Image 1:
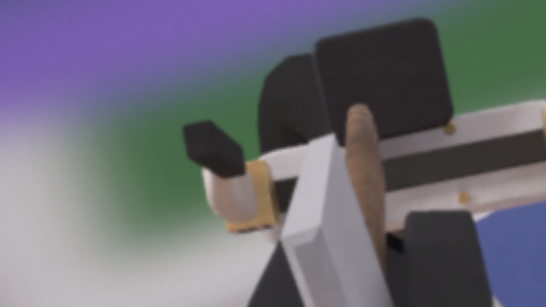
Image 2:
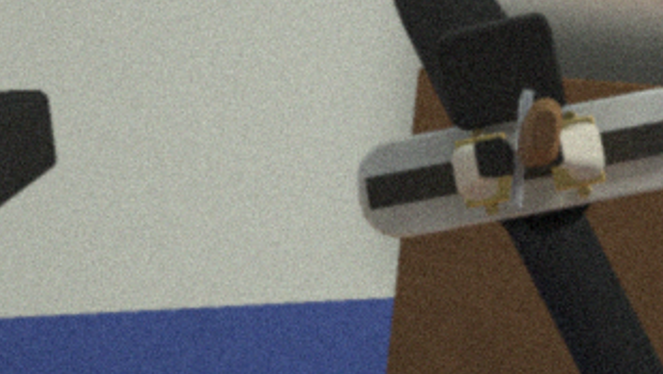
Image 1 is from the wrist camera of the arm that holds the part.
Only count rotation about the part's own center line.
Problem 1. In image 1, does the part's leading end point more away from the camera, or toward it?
Away

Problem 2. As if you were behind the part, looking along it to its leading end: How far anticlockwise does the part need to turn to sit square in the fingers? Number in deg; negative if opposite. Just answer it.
-17

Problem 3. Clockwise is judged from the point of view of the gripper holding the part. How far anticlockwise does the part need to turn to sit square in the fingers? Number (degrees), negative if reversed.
-17
